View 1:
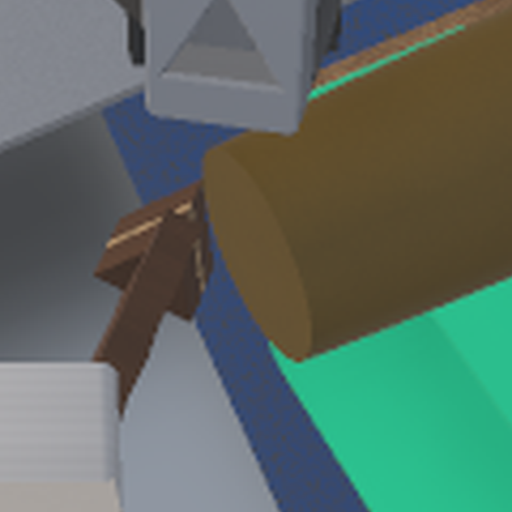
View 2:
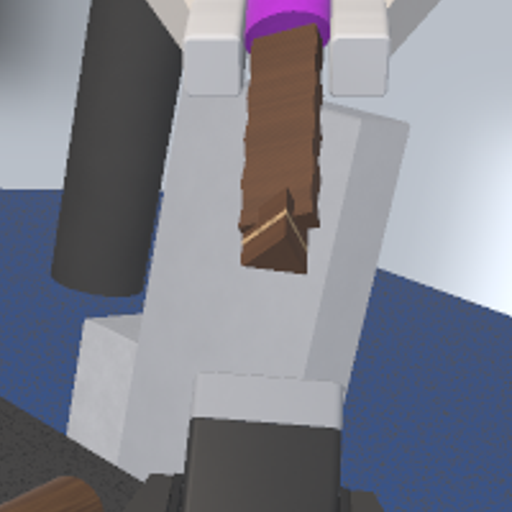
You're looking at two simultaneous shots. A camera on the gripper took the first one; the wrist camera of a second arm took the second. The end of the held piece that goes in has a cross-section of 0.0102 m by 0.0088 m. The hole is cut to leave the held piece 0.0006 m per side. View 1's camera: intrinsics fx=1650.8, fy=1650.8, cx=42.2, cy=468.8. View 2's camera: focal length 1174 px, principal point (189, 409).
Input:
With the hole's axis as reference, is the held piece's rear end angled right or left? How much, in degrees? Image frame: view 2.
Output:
Left, 1°
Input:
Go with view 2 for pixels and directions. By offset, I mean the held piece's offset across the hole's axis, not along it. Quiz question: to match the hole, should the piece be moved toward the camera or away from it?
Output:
Toward it
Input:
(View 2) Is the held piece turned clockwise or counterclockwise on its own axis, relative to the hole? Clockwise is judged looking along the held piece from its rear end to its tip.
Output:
Clockwise
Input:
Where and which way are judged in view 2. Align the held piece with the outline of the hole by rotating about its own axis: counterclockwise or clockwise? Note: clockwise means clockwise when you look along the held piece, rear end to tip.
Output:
Counterclockwise
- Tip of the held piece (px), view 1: (179, 219)
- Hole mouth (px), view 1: (221, 53)
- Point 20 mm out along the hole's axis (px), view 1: (172, 169)
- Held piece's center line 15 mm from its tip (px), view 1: (134, 321)
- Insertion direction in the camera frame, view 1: [0.31, -0.73, 0.61]
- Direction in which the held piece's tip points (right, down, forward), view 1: [0.32, -0.71, 0.63]
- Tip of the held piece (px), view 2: (277, 259)
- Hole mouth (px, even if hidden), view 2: (266, 407)
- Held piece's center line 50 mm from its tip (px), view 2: (288, 21)
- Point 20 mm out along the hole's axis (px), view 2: (275, 288)
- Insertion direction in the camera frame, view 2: [-0.10, 0.86, -0.50]
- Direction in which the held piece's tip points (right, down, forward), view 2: [-0.07, 0.87, -0.49]
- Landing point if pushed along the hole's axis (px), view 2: (265, 417)
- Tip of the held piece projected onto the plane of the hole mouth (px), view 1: (245, 56)
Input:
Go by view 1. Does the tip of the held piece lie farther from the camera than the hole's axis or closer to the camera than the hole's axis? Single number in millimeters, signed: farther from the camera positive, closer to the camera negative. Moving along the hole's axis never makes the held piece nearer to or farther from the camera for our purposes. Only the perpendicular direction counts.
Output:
-0.7
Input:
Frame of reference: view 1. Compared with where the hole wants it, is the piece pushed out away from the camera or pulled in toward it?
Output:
Pulled in
